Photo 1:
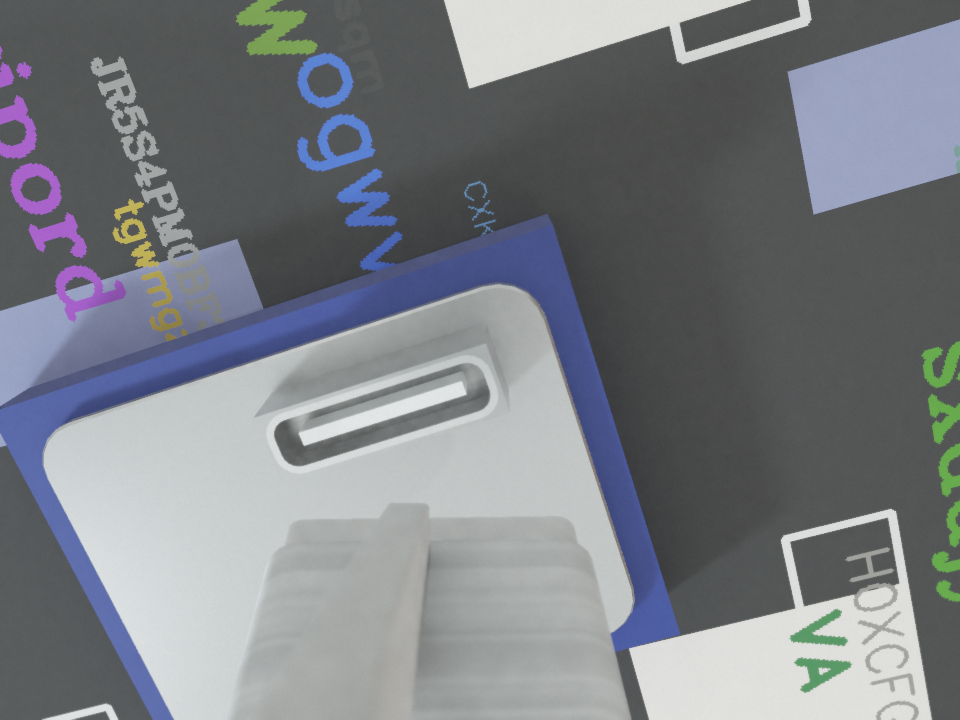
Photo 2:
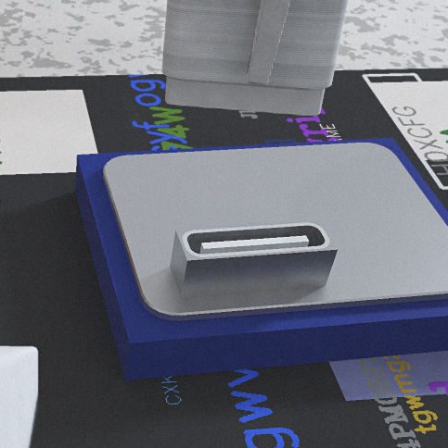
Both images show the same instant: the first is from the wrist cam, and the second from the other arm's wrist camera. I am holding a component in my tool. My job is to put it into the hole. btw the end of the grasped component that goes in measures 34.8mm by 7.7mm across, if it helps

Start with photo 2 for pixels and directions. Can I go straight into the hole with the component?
Not yet. Swing the component's back end 4° to the right and 9° toward the viewer, pivoting on its leading end. Turn it 19° anticlockwise, as seen from its back end. Shift the component 10.4 mm to the right and 2.3 mm toward the viewer. Then guide it straight in.
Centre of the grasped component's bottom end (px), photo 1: [431, 542]
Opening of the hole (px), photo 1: [381, 415]
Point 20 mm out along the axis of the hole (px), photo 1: [363, 467]
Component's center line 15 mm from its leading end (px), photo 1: [430, 632]
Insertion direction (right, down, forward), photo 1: [0.02, -0.30, 0.95]
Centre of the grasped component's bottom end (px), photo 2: [241, 104]
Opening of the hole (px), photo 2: [256, 239]
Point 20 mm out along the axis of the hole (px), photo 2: [272, 173]
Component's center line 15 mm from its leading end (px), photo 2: [250, 37]
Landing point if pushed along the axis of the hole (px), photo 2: [216, 226]
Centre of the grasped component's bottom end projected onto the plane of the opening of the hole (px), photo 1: [445, 435]
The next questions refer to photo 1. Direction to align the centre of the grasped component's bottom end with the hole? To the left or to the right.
Left
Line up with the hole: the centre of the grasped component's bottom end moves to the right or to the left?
Left
